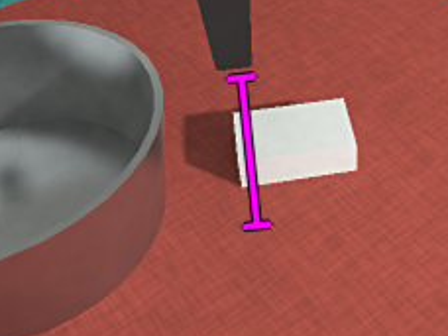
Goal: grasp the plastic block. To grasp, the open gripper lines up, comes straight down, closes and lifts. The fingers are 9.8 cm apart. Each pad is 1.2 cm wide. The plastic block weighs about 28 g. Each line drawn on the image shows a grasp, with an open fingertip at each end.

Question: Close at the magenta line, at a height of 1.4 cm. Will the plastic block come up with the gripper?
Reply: Yes.
